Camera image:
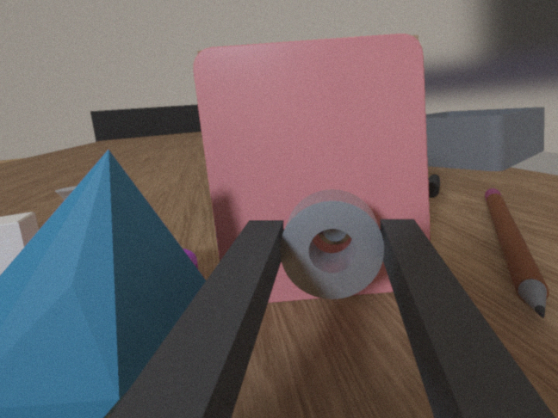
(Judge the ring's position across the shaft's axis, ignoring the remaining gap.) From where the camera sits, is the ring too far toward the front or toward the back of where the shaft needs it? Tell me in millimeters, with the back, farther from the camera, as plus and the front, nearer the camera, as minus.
+0.6 mm
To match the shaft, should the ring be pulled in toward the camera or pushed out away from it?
Pulled in
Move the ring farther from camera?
No
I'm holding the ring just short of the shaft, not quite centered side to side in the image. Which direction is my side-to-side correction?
Rightward.
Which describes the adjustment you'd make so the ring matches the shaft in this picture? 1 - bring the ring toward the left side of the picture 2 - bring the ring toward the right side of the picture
2
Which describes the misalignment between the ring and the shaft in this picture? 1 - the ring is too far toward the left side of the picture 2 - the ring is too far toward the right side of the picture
1
